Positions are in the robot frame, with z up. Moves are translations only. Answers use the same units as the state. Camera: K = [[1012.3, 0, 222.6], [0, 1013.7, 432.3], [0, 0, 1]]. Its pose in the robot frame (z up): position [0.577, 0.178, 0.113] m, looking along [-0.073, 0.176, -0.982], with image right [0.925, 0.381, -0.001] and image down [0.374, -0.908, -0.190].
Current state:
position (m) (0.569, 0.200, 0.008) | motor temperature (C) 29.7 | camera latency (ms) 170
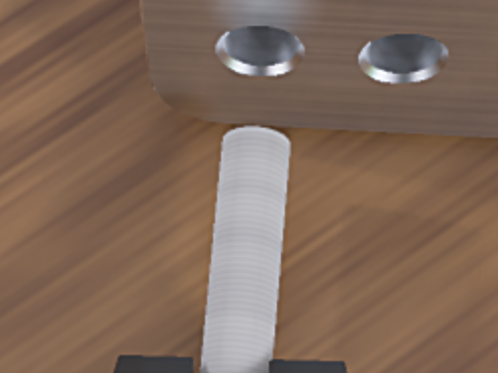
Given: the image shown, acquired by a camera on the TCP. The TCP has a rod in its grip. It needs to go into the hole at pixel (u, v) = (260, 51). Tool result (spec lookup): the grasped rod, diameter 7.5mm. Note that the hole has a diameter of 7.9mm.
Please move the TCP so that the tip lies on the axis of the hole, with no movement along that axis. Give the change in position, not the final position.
(0.000, 0.000, 0.007)
